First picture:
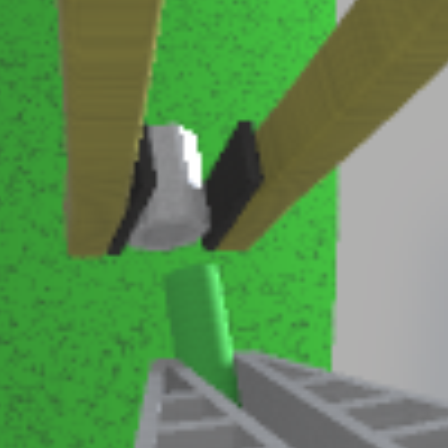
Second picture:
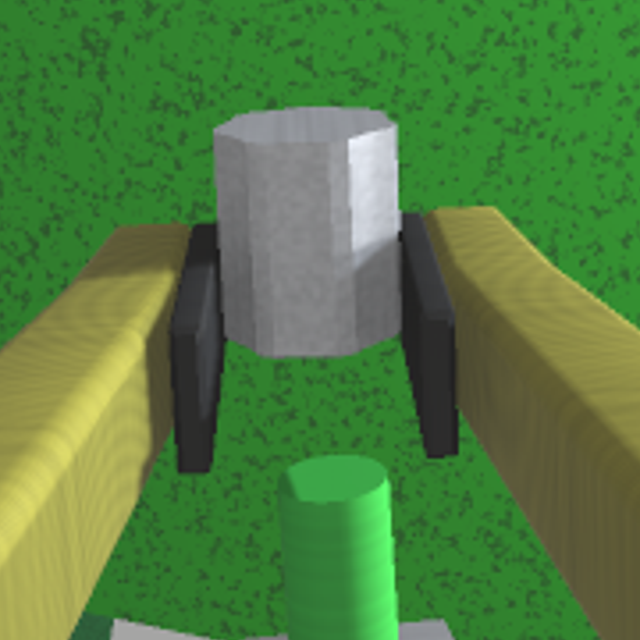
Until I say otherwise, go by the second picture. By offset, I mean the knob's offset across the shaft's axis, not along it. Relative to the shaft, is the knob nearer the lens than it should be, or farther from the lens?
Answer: Farther

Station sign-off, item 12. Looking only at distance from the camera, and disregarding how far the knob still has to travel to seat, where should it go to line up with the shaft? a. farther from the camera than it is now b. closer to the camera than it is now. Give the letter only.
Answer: b
